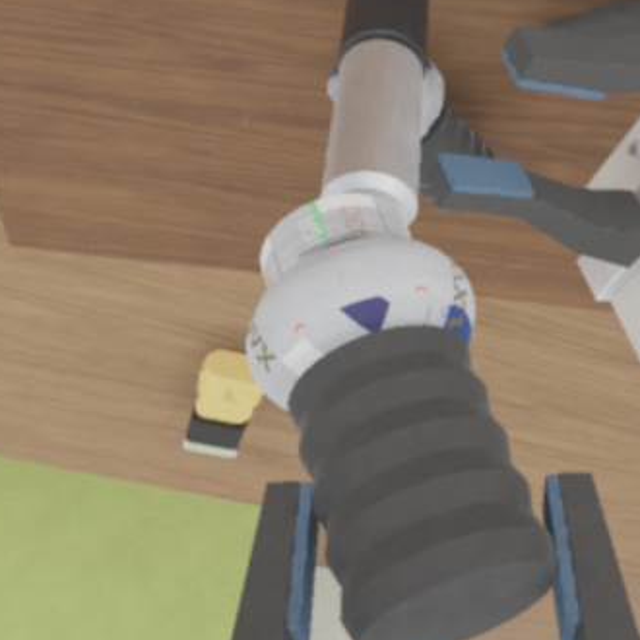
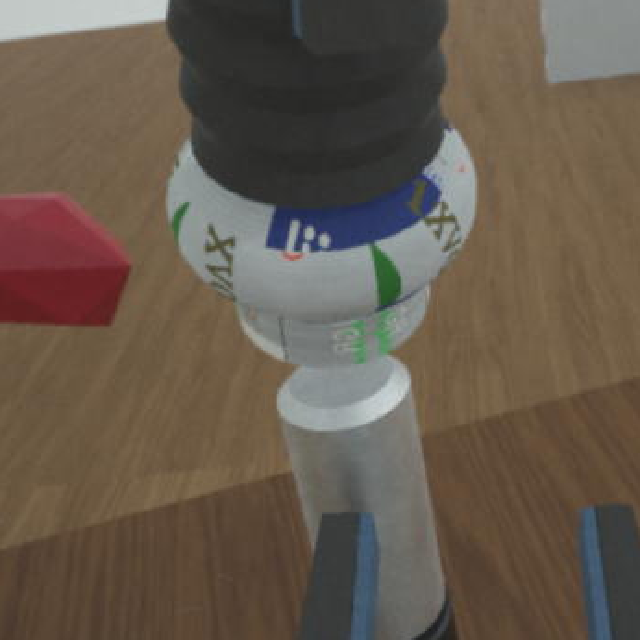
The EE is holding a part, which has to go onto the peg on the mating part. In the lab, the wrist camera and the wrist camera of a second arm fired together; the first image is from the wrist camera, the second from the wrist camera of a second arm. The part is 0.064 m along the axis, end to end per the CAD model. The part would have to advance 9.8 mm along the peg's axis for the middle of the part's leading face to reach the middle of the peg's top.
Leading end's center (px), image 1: (334, 246)
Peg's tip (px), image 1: (368, 213)
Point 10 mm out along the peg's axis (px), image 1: (364, 256)
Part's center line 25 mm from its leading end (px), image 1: (374, 362)
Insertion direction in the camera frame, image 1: [0.04, -0.74, 0.67]
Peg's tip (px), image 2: (341, 376)
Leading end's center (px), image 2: (333, 293)
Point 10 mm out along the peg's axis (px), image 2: (328, 312)
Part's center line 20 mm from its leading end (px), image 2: (324, 183)
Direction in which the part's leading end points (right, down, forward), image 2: [-0.03, 0.74, 0.67]
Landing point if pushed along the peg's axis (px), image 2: (345, 353)
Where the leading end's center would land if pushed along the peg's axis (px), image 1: (339, 205)
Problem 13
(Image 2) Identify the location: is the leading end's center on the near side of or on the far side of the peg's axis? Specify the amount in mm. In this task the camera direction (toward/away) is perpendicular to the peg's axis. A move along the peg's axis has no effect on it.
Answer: 5.5 mm to the far side
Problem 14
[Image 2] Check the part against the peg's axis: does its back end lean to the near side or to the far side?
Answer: Near side
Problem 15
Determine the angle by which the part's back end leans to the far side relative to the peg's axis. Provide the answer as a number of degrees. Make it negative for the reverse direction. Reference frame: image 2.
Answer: -20
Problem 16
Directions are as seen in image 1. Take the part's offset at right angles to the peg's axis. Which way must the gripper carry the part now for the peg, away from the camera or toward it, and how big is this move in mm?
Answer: Away from the camera, 1.5 mm.
